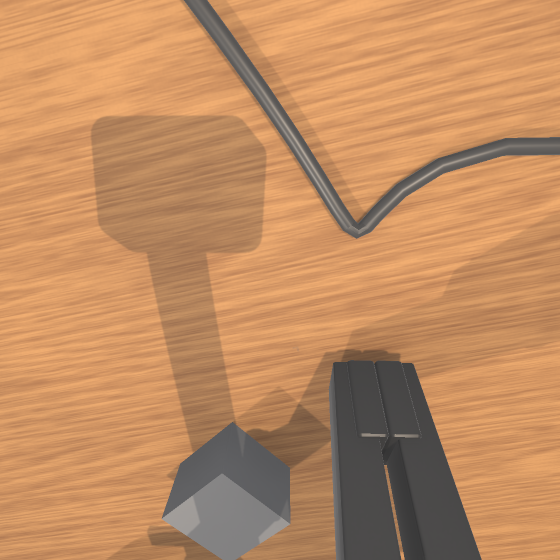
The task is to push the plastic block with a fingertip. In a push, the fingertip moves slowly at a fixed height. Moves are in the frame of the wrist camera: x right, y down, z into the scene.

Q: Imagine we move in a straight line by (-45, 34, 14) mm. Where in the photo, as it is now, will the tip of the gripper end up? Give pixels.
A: (234, 461)

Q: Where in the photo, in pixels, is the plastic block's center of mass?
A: (230, 491)

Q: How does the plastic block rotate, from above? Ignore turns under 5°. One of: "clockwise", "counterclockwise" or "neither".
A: counterclockwise

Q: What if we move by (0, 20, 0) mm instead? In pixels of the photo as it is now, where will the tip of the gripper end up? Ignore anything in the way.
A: (367, 438)

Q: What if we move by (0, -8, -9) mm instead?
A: (376, 358)
